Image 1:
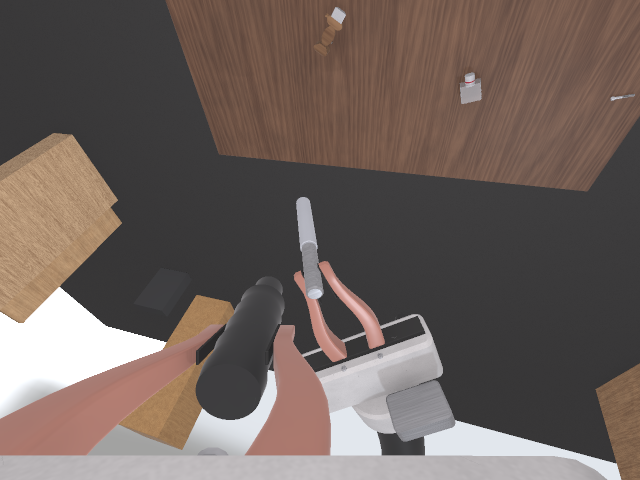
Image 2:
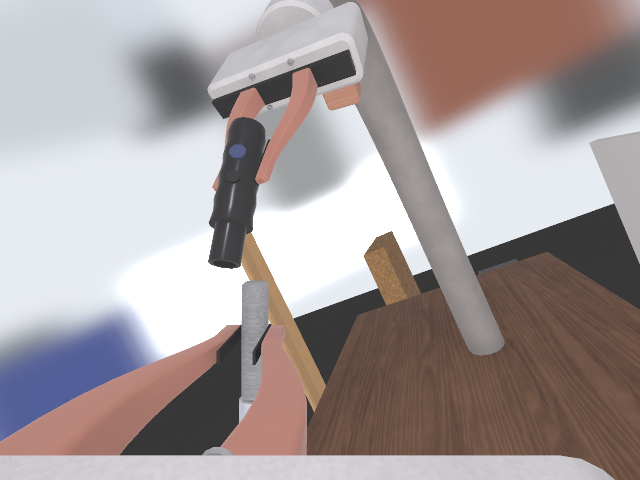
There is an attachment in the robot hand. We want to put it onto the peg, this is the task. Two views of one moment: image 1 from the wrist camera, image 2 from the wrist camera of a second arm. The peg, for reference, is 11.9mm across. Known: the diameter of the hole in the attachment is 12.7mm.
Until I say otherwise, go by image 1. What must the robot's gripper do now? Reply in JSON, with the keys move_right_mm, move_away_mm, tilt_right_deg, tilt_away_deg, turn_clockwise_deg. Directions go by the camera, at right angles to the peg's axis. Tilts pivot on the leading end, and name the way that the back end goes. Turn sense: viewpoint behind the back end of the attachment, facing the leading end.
{"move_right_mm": 29.0, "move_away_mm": 12.9, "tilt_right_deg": 6, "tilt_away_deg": 21, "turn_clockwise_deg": 0}
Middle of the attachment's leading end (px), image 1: (268, 289)
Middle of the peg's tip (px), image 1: (314, 294)
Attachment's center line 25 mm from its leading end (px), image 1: (261, 307)
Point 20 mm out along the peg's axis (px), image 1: (317, 317)
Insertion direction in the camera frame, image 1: [-0.11, -0.56, 0.82]
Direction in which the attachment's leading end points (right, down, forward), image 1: [-0.01, -0.23, 0.97]
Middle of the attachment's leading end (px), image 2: (224, 264)
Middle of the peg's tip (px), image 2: (255, 281)
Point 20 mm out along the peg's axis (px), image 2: (255, 237)
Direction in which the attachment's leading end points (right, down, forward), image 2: [-0.05, 0.92, -0.38]
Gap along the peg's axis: 0.0064 m
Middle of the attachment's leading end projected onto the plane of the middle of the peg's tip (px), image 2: (224, 276)
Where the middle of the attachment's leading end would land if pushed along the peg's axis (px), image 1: (269, 282)
